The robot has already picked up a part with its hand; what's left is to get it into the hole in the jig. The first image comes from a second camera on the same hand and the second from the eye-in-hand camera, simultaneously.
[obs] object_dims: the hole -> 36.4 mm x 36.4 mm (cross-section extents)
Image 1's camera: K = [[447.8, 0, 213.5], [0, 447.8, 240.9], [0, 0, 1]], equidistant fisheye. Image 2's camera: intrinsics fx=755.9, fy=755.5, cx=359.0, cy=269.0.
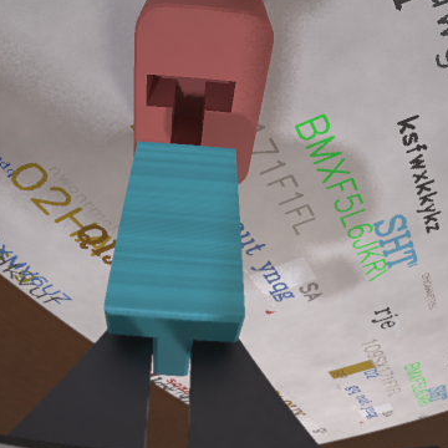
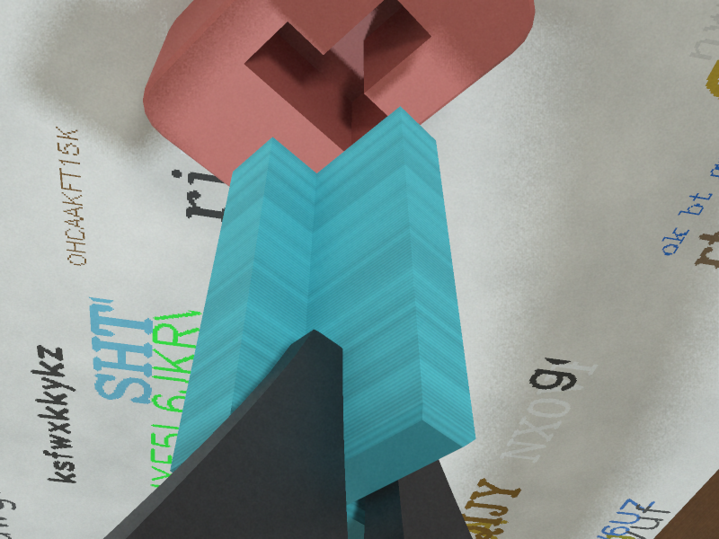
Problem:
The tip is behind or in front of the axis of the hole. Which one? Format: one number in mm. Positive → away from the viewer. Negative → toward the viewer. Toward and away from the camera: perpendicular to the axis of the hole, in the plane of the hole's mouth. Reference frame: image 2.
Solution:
-1.0

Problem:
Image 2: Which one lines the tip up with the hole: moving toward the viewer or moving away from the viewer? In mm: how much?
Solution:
1.0 mm away

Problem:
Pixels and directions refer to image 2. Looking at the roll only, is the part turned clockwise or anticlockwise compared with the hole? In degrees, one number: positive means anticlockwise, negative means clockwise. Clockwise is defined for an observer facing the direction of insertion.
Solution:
0
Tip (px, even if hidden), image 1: (183, 180)
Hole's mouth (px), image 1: (188, 115)
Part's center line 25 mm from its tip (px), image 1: (179, 230)
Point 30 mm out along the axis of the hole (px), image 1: (184, 155)
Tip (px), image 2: (353, 170)
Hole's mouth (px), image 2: (353, 66)
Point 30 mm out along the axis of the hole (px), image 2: (352, 136)
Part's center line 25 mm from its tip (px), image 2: (352, 257)
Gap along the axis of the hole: 43.4 mm
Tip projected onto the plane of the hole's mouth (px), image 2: (354, 62)
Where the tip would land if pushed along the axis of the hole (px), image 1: (189, 116)

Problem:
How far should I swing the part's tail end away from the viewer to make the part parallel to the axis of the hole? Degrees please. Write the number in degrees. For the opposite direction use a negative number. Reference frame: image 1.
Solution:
0
